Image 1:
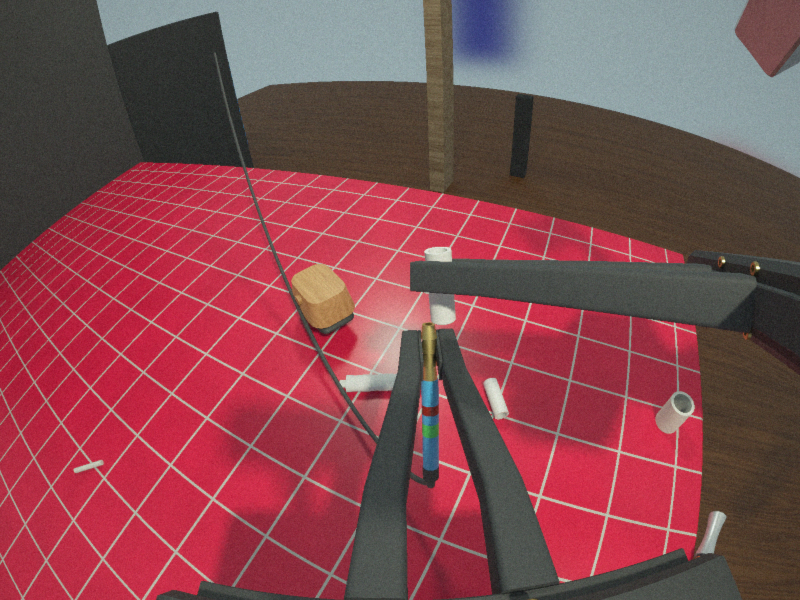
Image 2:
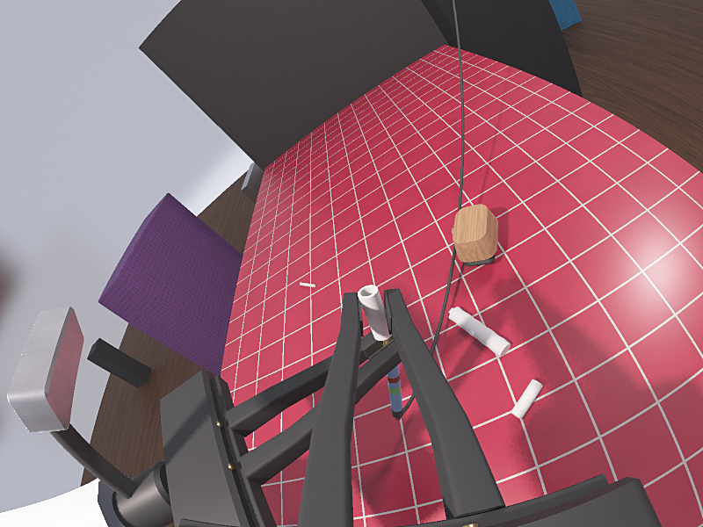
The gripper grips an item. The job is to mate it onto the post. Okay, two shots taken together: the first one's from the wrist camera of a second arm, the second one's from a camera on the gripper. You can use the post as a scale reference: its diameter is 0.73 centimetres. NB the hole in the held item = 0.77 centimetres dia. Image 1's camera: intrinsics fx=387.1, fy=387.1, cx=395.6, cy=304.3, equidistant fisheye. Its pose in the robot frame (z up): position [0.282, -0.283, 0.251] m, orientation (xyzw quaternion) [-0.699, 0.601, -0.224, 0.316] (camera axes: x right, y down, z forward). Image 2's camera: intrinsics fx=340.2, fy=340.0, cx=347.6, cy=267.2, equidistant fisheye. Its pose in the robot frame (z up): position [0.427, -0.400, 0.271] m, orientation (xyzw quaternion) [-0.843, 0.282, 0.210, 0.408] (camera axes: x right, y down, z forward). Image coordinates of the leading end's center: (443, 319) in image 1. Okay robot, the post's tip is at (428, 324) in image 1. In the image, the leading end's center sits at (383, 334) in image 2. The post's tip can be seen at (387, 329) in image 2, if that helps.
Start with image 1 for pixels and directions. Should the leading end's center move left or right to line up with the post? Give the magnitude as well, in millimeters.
6 mm left
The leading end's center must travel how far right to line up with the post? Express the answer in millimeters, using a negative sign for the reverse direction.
-6
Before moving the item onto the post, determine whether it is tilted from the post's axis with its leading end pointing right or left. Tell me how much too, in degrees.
3 degrees right
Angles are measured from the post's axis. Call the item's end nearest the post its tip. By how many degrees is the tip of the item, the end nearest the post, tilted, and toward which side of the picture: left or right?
3° to the right
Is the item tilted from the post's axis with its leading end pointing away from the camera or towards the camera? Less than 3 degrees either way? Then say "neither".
Away
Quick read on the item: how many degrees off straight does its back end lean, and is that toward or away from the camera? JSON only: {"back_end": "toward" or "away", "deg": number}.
{"back_end": "toward", "deg": 8}
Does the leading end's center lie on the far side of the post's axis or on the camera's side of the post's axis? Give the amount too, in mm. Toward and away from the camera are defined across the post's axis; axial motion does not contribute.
5 mm to the camera's side
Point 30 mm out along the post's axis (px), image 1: (426, 256)
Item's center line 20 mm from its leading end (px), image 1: (439, 275)
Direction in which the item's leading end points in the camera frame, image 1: [0.12, 0.91, 0.39]
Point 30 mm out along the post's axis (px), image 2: (381, 286)
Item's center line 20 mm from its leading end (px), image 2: (373, 307)
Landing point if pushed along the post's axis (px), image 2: (384, 338)
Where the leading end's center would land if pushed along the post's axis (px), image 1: (443, 327)
